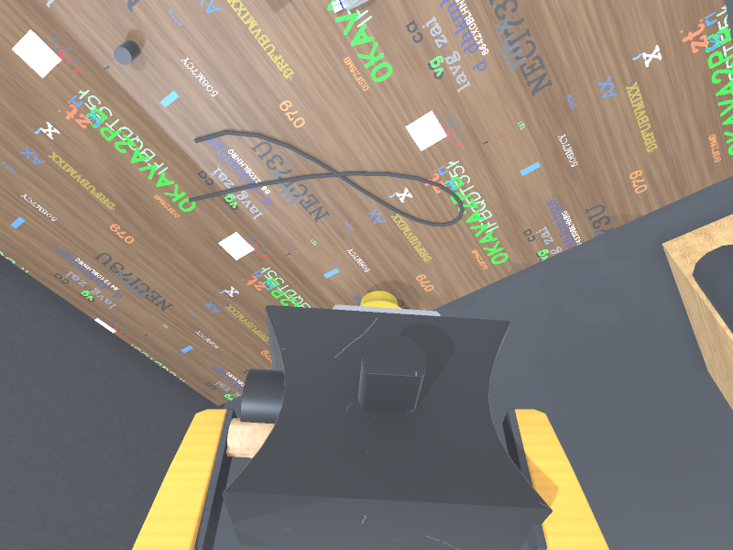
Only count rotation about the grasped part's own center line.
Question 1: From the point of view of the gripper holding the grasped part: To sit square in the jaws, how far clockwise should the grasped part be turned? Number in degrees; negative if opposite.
-4
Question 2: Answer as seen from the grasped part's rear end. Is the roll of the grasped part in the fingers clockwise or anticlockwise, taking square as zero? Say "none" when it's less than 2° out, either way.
clockwise
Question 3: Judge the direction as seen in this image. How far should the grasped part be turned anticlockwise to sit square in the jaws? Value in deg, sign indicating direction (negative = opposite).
4
